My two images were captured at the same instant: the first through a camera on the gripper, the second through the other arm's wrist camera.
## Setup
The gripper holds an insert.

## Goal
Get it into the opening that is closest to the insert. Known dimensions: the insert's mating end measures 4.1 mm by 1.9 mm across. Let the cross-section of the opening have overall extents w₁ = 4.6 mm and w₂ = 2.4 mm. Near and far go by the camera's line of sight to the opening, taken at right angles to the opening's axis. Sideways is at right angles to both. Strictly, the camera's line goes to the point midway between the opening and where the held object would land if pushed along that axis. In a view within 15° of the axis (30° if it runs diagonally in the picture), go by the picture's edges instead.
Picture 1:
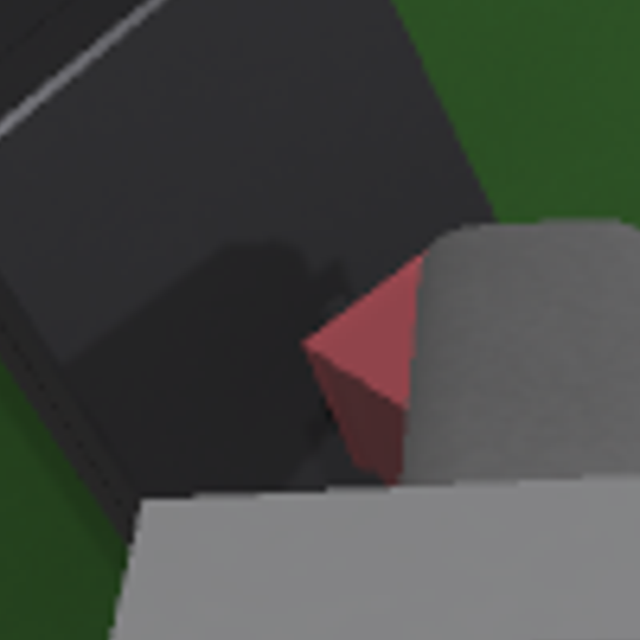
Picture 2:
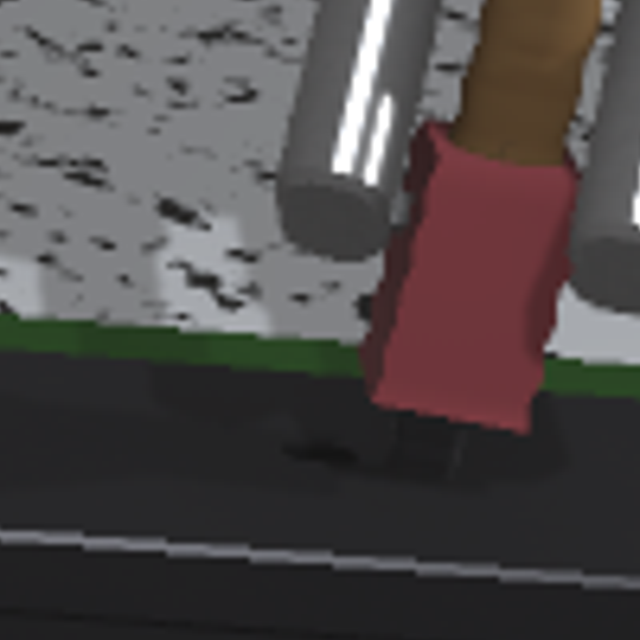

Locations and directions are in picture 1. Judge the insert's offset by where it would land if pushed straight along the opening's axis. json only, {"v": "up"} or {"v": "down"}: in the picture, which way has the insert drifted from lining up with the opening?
{"v": "up"}
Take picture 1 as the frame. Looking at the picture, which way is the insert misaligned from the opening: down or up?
Up
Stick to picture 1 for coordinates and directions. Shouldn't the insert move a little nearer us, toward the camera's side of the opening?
No
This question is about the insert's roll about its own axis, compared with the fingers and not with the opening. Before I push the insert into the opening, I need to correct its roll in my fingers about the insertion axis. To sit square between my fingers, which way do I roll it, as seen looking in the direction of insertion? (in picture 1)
Clockwise
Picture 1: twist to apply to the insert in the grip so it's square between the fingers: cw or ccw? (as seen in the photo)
cw
